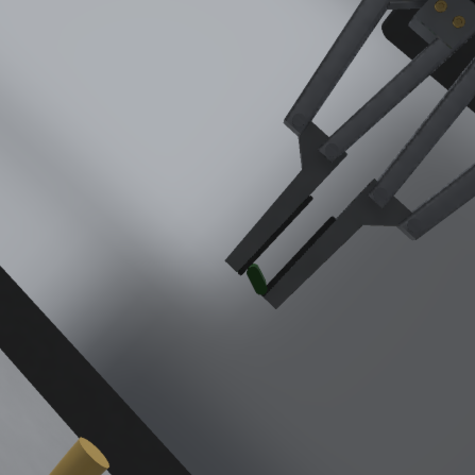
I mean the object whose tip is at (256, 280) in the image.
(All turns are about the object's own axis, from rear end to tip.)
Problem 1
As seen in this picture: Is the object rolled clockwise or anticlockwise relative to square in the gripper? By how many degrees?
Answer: 20° clockwise
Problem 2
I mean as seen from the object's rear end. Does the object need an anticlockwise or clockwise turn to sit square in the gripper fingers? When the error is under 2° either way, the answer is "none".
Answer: clockwise
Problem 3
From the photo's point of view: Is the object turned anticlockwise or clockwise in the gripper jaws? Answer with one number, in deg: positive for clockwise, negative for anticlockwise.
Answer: 20
